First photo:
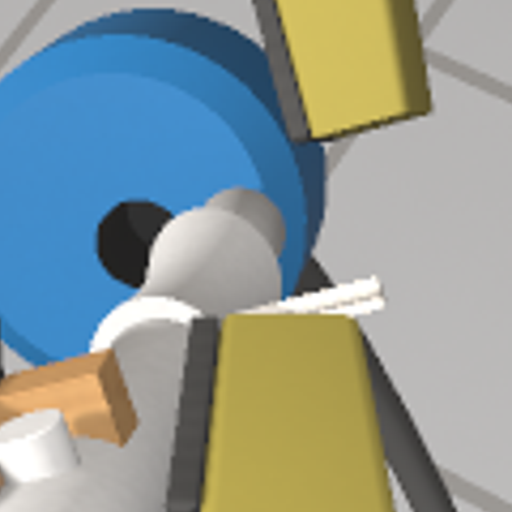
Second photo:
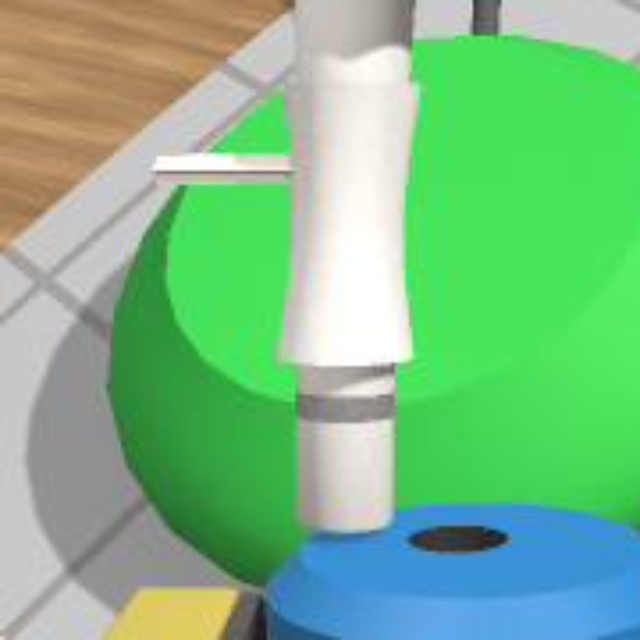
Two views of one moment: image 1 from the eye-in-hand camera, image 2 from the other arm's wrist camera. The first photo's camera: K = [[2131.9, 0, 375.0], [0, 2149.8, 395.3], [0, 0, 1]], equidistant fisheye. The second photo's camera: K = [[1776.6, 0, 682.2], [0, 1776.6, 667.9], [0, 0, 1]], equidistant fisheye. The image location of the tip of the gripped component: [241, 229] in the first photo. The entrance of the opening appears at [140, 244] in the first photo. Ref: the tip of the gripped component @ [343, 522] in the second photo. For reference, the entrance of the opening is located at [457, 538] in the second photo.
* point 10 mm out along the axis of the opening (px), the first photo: [112, 279]
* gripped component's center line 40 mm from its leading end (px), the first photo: [130, 438]
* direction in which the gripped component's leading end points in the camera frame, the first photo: [0.10, -0.37, 0.92]
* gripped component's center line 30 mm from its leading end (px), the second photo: [351, 86]
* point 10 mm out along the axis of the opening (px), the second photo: [456, 395]
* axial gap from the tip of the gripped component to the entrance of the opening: 0.8 mm
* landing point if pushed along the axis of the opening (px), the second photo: [344, 533]
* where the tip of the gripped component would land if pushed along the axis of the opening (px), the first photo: [243, 227]

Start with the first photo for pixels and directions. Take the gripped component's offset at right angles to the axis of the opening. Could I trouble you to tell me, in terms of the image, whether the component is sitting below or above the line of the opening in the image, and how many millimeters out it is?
Above, 1.5 mm

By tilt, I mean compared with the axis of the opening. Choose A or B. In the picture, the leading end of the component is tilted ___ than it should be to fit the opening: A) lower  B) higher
B

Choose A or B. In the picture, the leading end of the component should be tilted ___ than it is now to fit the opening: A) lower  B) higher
A

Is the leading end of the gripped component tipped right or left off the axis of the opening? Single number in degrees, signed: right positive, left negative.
0

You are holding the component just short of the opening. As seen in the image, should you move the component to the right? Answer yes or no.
No
